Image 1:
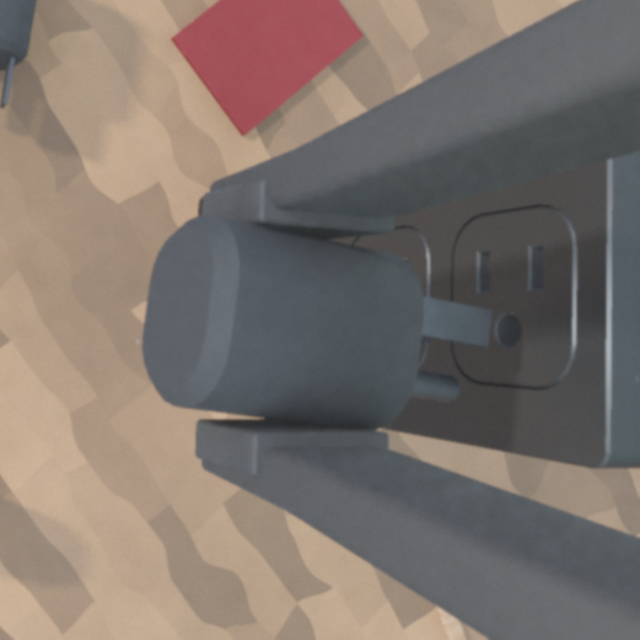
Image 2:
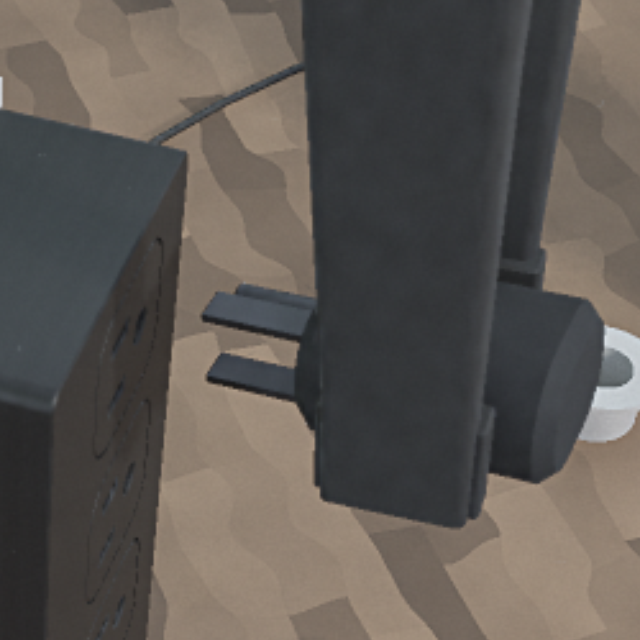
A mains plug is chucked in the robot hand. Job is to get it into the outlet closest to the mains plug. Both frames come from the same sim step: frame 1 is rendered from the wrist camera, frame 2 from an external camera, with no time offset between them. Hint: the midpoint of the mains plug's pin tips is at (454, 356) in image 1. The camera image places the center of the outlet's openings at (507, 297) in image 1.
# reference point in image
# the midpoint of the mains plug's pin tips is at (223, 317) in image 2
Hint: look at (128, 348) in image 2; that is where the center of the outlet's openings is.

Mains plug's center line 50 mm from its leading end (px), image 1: (216, 314)
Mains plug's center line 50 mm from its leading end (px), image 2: (529, 384)
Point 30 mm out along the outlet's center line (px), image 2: (309, 396)
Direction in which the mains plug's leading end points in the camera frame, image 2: [-0.85, -0.23, 0.47]
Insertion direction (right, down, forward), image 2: [-0.91, -0.26, 0.31]
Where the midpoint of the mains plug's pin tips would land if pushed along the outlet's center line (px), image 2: (150, 299)
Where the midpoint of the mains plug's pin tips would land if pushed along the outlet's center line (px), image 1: (514, 357)

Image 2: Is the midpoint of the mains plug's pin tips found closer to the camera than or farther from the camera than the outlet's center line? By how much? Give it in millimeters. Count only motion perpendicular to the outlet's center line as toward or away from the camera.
Farther, 7 mm

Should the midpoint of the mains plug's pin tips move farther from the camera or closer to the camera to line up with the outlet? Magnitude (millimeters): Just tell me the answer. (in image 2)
Closer, 7 mm

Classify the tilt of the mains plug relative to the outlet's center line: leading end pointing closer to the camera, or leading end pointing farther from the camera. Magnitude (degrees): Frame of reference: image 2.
Farther, 10°

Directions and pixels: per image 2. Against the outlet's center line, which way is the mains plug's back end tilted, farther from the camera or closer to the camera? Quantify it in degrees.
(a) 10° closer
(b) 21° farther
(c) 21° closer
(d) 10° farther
a

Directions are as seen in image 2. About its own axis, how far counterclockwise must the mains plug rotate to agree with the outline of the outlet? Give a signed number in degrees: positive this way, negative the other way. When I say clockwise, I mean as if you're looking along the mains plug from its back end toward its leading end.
+1

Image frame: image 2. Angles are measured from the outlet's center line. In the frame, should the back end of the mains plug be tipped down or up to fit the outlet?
down

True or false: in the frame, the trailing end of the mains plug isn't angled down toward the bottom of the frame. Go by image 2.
True

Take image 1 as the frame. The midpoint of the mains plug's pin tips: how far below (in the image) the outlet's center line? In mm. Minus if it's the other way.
+11
